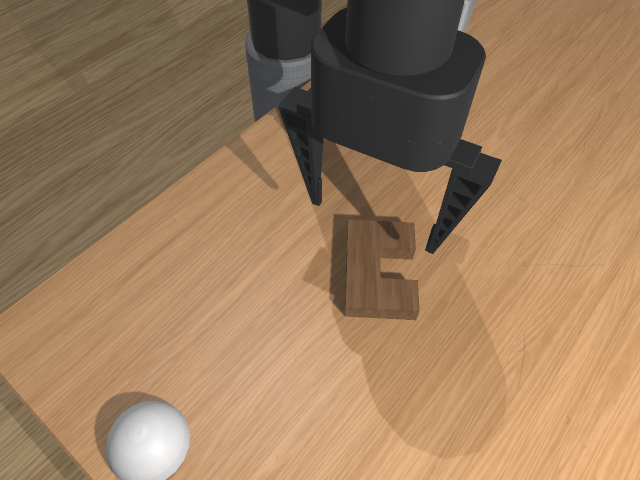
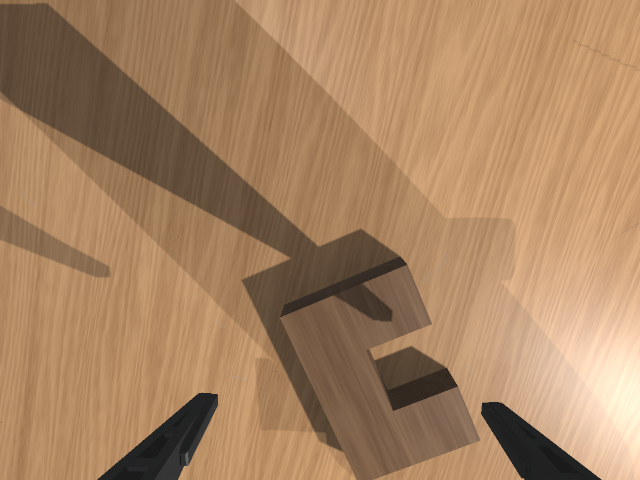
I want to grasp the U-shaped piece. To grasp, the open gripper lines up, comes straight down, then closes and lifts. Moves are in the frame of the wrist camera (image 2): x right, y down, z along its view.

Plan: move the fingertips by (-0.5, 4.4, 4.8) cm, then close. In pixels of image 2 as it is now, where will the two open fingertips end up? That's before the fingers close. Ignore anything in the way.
(234, 453) and (425, 460)

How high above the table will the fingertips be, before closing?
0.5 cm

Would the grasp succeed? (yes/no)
no

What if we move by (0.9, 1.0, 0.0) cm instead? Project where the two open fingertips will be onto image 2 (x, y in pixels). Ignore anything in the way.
(247, 428) and (510, 437)

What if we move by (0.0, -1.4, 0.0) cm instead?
(218, 355) and (481, 363)

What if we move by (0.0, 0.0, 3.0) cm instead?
(237, 368) and (450, 375)

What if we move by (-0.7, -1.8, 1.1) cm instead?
(205, 335) and (447, 342)

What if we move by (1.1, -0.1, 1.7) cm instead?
(258, 378) and (491, 385)

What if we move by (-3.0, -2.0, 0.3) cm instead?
(130, 336) and (385, 343)
